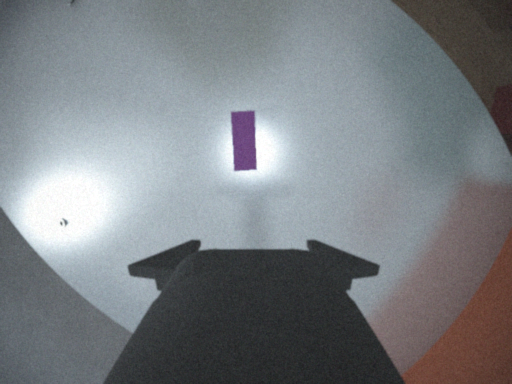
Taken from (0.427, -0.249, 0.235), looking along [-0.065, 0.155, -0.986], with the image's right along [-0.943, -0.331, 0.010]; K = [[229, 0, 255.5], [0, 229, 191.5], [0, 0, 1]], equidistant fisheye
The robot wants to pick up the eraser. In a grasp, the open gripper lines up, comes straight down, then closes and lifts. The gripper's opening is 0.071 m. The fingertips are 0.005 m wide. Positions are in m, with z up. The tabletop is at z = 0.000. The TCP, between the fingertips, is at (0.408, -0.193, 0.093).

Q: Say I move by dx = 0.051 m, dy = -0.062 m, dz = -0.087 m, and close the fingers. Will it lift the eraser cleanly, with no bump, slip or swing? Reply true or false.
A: true
